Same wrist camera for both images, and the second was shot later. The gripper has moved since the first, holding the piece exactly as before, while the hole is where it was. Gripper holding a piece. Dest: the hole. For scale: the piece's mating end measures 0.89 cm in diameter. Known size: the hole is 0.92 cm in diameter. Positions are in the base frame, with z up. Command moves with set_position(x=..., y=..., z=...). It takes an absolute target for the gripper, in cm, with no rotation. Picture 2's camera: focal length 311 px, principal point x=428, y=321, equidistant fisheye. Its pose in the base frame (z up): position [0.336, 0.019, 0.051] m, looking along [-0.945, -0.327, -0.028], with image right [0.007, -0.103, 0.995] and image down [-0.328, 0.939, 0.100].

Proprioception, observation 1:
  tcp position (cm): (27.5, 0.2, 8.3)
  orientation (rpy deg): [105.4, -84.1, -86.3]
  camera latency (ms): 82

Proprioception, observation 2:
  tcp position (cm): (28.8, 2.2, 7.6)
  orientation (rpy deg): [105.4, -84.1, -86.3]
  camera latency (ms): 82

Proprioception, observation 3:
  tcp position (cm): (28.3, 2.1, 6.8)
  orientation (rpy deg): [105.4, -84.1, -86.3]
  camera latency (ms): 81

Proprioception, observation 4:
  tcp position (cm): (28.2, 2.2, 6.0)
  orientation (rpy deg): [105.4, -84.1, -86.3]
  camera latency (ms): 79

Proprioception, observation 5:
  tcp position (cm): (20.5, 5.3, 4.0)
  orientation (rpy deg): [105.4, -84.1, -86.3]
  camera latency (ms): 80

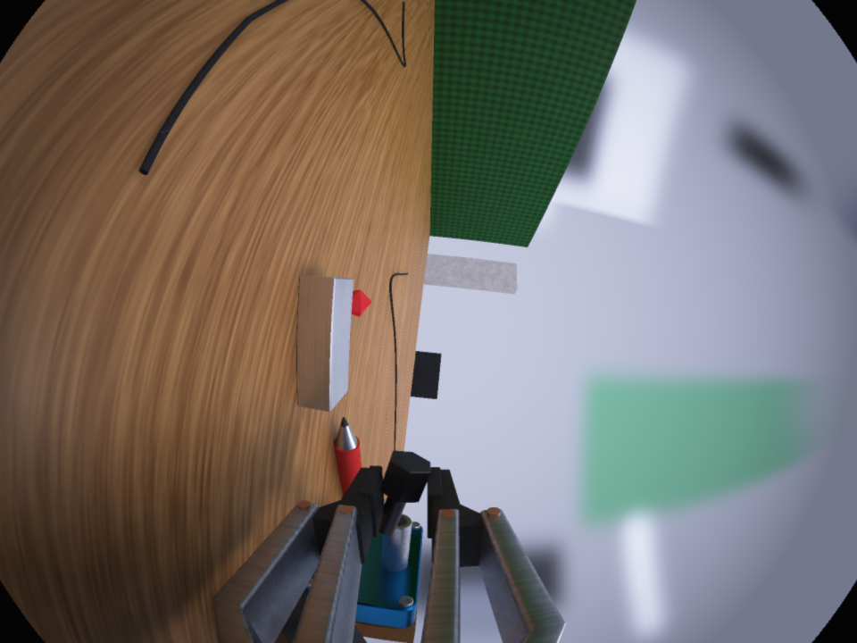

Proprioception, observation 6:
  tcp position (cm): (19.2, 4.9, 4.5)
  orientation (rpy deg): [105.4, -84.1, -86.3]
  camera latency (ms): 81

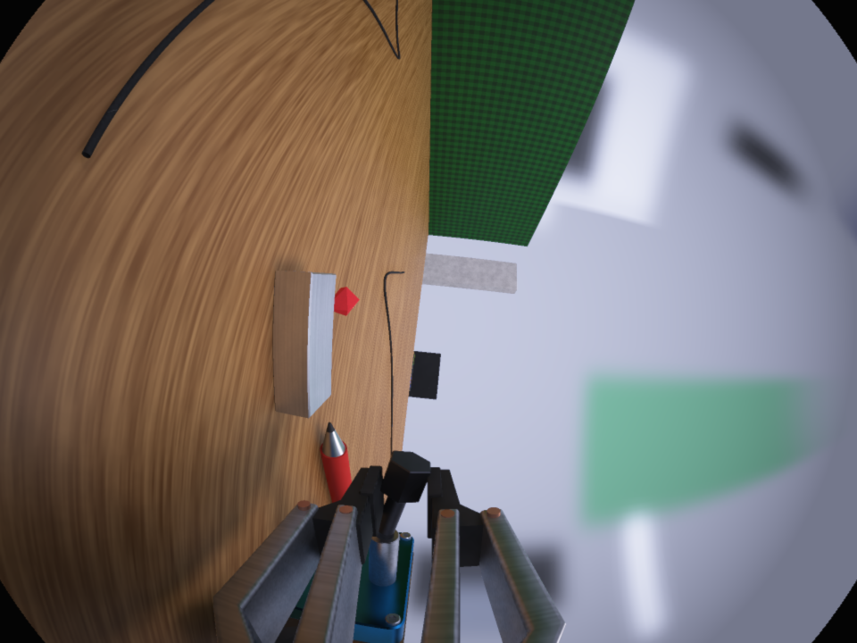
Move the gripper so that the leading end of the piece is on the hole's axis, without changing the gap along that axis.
set_position(x=19.2, y=4.9, z=4.5)
